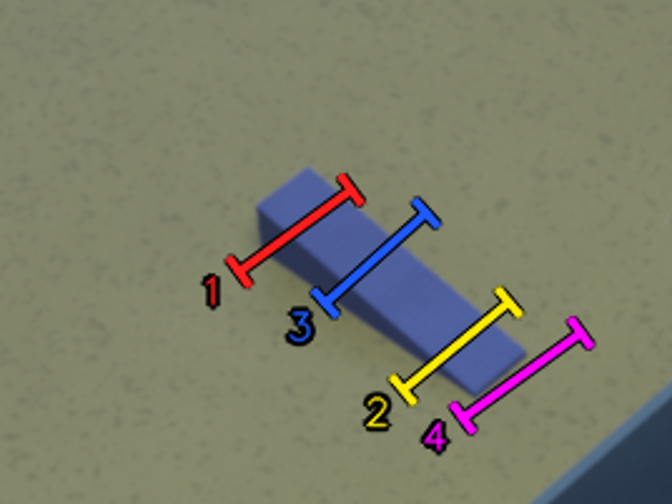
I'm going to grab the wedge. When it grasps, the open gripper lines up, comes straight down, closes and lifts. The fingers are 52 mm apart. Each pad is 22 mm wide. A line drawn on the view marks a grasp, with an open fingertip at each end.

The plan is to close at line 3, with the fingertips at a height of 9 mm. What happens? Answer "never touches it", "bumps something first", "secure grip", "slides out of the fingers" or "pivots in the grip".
secure grip
